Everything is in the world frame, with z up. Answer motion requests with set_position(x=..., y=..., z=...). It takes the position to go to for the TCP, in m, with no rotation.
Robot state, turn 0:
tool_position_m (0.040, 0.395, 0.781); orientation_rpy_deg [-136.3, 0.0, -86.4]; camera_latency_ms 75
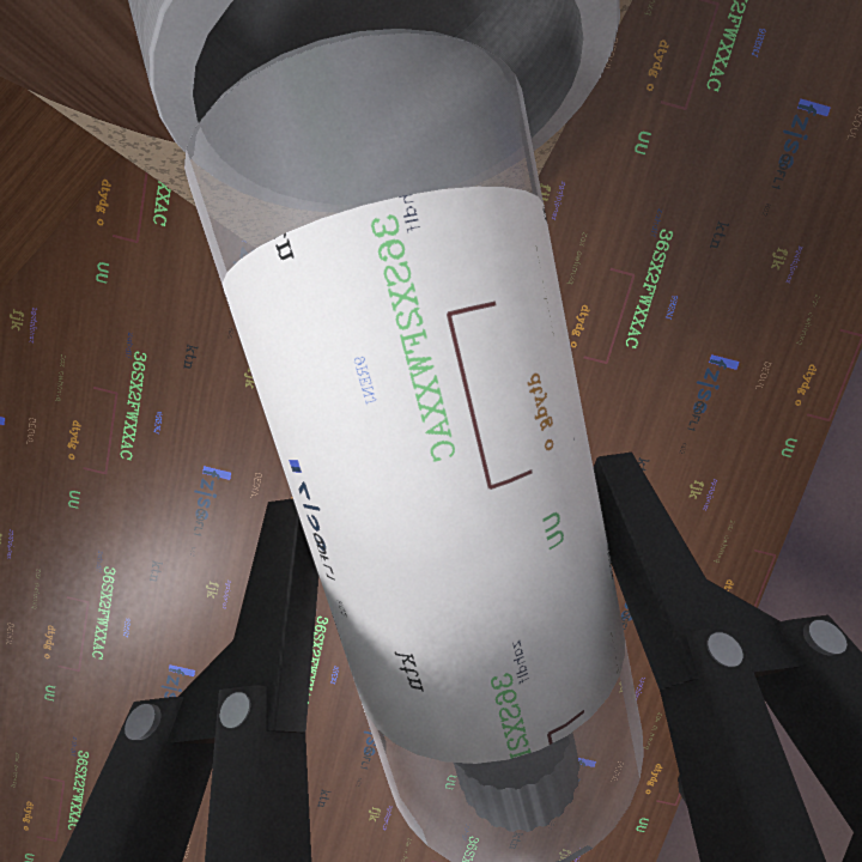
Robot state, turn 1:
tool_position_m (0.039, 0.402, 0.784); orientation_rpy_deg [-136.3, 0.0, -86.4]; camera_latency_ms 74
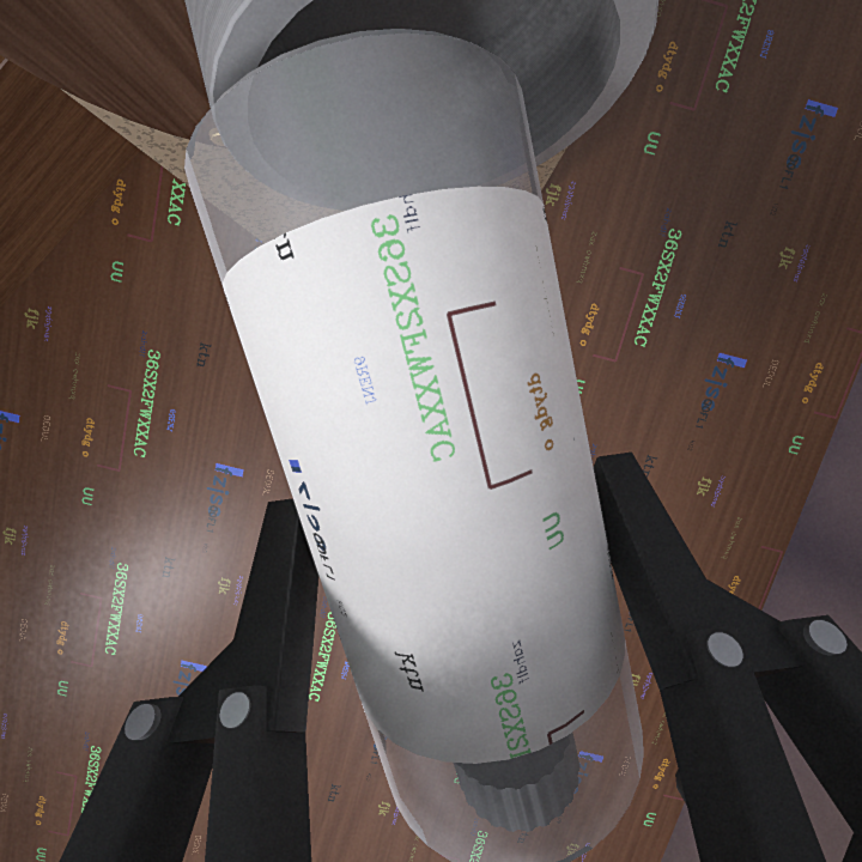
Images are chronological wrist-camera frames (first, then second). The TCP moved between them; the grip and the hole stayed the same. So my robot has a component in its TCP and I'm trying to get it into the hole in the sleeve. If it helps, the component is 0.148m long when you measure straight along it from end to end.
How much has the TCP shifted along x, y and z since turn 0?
(-0.001, 0.007, 0.003)
